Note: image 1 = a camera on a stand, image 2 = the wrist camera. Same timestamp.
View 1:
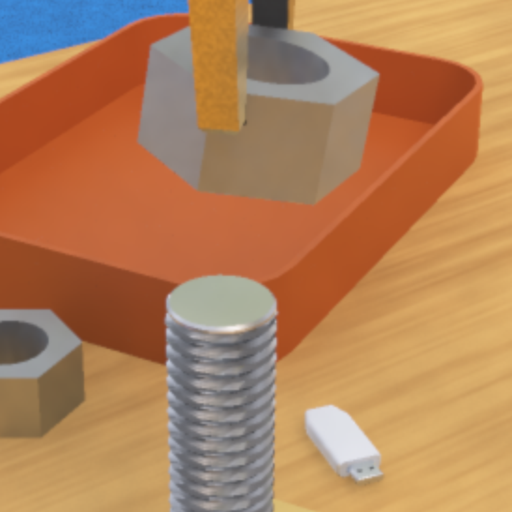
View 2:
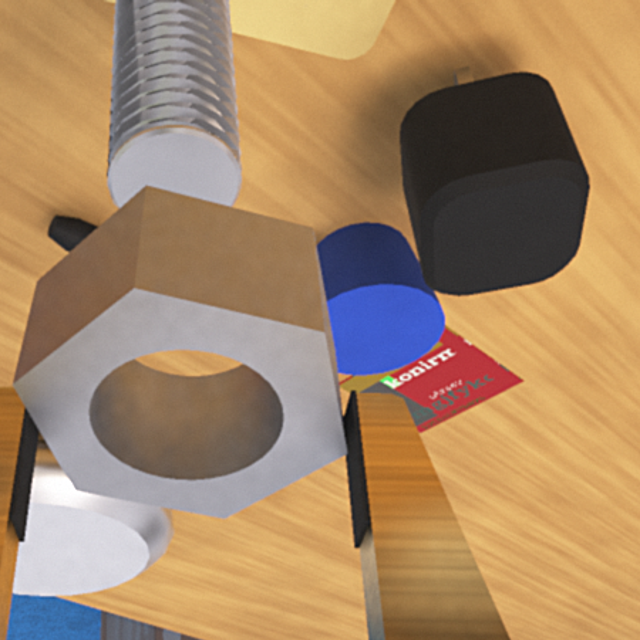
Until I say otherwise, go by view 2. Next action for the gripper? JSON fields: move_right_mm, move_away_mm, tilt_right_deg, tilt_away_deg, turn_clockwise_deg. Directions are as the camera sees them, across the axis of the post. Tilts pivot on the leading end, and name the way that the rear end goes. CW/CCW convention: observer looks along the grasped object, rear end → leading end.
{"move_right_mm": -2.2, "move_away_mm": 6.0, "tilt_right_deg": 3, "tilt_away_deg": 8, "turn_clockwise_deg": 0}
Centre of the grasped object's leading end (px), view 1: [249, 156]
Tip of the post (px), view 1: [221, 300]
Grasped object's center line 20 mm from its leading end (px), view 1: [265, 61]
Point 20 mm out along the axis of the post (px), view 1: [221, 214]
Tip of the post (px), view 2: [174, 185]
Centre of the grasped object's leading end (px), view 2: [190, 315]
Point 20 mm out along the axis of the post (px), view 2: [175, 271]
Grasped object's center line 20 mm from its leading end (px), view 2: [186, 418]
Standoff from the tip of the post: 34 mm
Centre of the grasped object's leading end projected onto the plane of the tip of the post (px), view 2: [187, 157]
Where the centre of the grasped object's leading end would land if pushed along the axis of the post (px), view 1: [247, 308]
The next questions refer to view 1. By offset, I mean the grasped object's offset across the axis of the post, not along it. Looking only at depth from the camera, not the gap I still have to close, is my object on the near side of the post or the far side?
It's on the near side.
